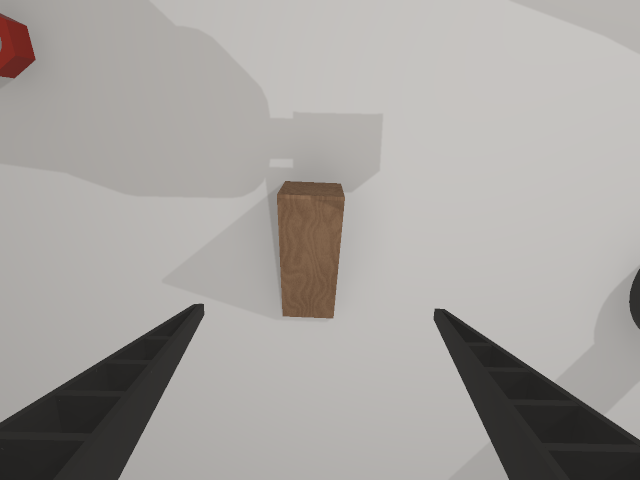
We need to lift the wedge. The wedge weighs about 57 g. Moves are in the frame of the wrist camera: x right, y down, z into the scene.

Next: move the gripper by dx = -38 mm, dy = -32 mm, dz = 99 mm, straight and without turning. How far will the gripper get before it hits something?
About 102 mm
